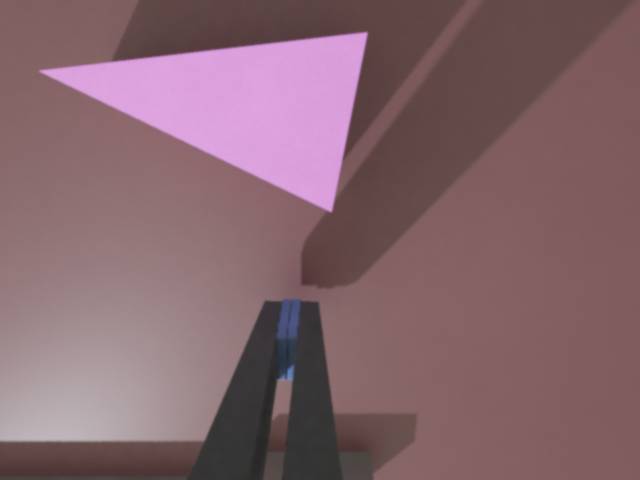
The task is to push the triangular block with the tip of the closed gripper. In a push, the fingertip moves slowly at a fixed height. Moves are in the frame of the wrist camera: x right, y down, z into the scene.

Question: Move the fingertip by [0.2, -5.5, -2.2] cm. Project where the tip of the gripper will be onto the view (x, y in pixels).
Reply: [297, 101]

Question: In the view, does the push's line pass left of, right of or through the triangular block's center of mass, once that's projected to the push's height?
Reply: Right of it

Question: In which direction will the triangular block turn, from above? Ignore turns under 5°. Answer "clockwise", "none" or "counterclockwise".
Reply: counterclockwise
